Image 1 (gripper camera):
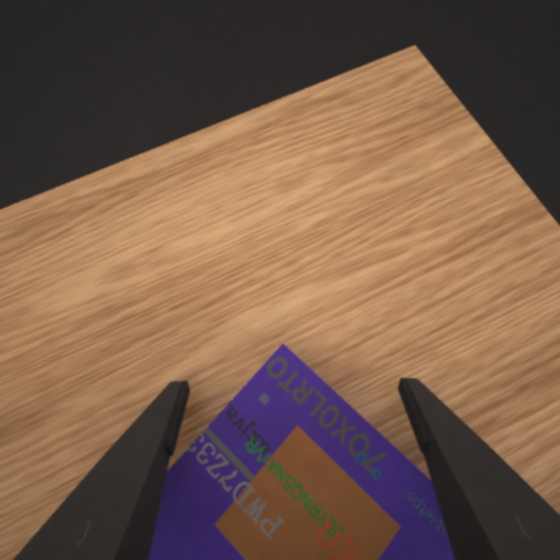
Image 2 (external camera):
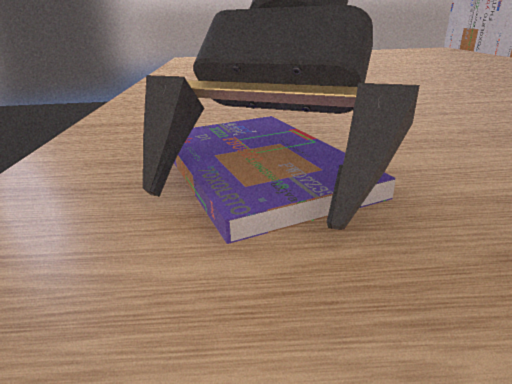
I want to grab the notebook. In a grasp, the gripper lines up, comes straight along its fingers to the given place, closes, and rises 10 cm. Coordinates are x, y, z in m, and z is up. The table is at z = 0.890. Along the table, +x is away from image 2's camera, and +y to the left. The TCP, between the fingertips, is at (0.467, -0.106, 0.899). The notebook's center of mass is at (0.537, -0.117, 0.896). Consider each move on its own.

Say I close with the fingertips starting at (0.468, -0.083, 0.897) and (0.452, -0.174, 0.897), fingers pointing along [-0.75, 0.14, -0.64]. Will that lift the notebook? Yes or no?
No

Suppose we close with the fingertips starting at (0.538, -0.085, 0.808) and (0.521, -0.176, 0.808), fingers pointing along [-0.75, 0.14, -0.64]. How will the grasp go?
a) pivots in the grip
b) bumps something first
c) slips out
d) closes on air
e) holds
b

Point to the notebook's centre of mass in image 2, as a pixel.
(256, 159)

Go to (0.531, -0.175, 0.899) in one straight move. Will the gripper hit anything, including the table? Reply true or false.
true

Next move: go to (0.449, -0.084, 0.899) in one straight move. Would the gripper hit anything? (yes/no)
no

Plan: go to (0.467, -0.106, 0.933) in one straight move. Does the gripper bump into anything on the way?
No
